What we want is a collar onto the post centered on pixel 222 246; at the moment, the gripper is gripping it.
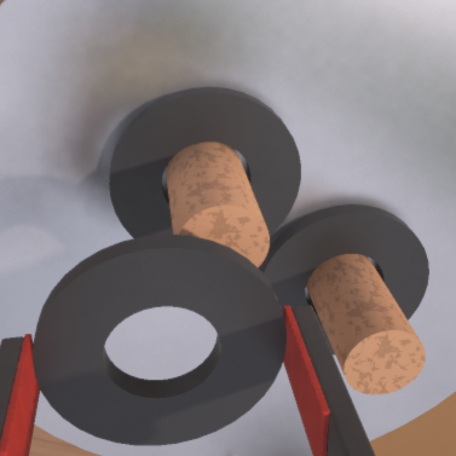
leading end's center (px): [161, 336]

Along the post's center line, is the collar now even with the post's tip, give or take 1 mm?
no
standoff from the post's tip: 9 mm
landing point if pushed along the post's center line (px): [158, 304]

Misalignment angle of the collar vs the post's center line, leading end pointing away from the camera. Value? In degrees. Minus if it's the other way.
0

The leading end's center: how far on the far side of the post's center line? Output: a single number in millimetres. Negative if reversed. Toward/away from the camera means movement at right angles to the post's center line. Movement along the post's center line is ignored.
14
